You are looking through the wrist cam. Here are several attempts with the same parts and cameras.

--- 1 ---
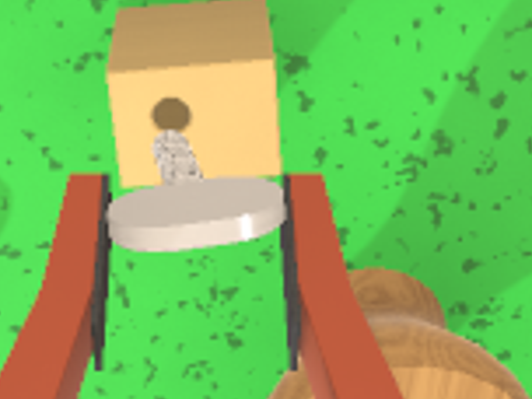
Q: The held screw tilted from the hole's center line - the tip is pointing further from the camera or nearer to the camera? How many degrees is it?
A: Further, 10°
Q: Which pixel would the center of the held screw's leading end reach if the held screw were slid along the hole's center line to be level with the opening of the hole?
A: (171, 117)
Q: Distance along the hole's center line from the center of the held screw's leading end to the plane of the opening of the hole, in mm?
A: 11.5 mm

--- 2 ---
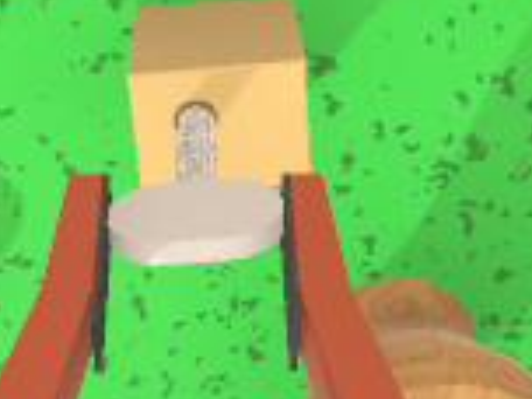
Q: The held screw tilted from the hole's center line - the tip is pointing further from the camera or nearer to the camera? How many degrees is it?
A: 0°
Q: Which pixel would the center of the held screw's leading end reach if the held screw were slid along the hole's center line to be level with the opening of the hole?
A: (195, 120)
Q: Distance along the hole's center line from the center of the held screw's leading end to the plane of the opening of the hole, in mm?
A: 0.8 mm

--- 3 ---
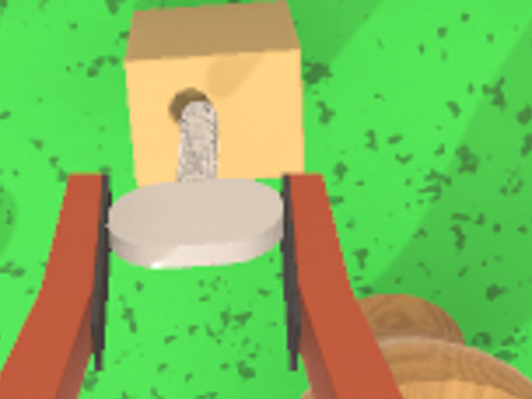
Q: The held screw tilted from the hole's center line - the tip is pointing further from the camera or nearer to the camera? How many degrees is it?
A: Nearer, 7°
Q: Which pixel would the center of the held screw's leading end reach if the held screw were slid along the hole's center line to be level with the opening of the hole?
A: (199, 110)
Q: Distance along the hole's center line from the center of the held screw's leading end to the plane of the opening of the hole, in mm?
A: 3.4 mm

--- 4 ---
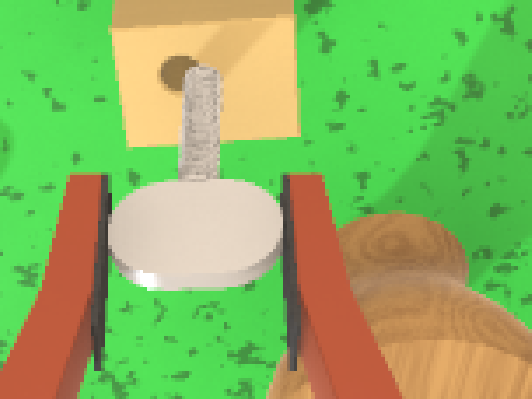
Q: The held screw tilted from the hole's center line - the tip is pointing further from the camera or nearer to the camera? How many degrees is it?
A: Nearer, 12°
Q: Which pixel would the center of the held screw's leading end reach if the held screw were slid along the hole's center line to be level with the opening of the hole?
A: (203, 74)
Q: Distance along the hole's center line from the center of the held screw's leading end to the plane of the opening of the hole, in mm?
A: 1.0 mm

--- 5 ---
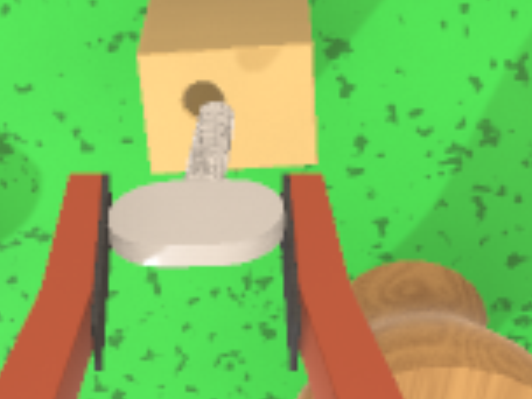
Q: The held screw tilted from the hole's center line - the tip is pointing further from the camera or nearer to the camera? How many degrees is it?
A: Nearer, 2°
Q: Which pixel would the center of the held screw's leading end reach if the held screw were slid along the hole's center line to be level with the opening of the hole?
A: (217, 103)
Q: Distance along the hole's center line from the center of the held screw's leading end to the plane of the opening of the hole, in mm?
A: 5.3 mm

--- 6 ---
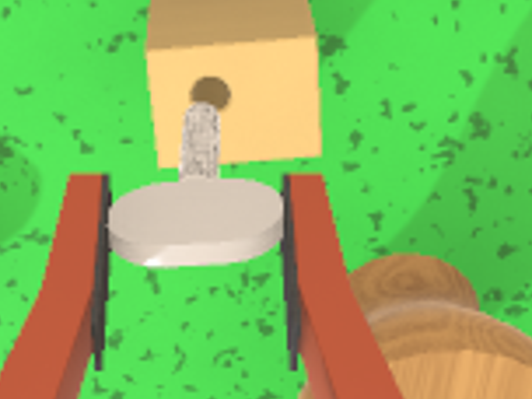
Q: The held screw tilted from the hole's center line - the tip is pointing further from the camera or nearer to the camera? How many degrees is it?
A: Nearer, 2°
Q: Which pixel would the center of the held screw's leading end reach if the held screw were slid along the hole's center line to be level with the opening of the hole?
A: (201, 95)
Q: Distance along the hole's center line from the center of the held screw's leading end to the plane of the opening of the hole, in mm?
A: 9.4 mm
